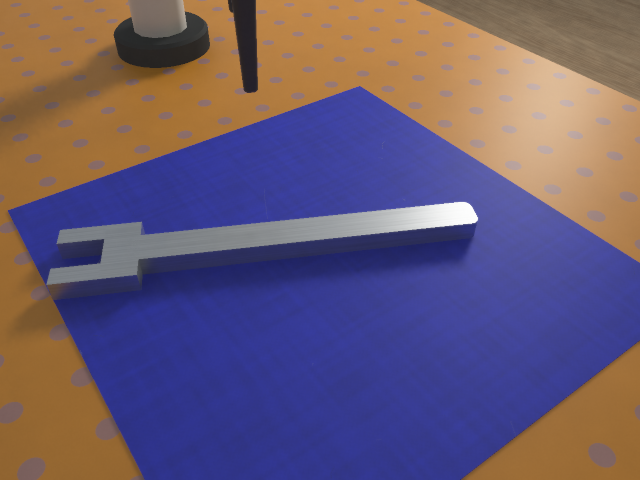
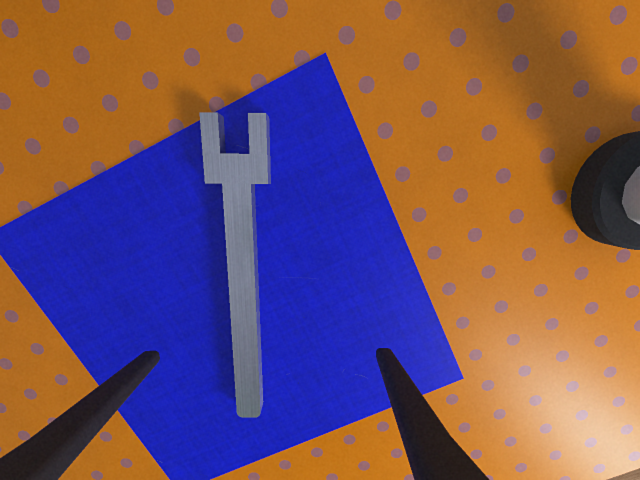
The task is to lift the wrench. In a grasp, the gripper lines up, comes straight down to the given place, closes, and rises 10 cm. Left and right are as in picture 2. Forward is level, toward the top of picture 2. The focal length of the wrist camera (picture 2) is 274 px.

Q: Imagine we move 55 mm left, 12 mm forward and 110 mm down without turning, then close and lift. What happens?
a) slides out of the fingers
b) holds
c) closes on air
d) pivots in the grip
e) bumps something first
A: b
